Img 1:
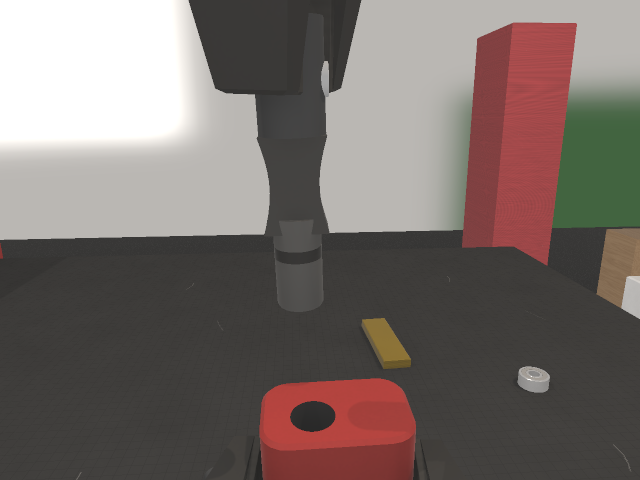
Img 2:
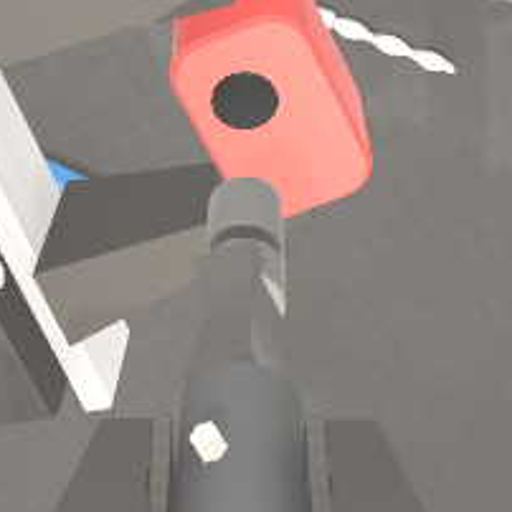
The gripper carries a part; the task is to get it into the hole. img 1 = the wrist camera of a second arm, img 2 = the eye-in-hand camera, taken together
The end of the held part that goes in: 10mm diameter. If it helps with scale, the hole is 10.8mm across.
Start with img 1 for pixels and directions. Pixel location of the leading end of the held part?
(300,301)
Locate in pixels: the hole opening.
(312,415)
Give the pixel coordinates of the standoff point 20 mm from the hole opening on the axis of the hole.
(310,341)
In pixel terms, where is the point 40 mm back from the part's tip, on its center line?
(291,111)
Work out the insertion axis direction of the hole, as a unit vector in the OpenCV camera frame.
[0.02, 0.95, 0.32]
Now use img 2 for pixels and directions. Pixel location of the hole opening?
(244,101)
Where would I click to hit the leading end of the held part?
(245,205)
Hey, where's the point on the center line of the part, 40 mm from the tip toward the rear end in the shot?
(240,439)
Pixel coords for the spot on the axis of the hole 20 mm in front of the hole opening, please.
(246,175)
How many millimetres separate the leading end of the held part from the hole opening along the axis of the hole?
29.7 mm
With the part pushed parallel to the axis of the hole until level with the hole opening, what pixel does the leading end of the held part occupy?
(243,90)
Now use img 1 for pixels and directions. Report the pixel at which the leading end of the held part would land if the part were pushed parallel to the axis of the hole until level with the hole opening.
(304,414)
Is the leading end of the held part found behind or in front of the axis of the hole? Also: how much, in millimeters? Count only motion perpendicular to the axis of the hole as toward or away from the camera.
behind, 0.7 mm
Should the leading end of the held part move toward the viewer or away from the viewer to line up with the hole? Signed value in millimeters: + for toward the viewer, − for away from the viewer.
0.7
